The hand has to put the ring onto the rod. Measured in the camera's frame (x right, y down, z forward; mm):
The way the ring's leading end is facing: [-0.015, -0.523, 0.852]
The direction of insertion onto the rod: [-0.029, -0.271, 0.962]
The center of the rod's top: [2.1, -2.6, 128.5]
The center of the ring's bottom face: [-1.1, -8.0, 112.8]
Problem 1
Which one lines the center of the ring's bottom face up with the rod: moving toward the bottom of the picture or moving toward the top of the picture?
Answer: Down
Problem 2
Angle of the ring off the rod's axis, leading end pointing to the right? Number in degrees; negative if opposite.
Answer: 1
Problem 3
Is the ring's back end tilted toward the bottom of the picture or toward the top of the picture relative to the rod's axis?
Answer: Down
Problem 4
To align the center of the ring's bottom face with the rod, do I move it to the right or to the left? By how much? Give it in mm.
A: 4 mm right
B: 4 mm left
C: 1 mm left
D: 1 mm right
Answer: A
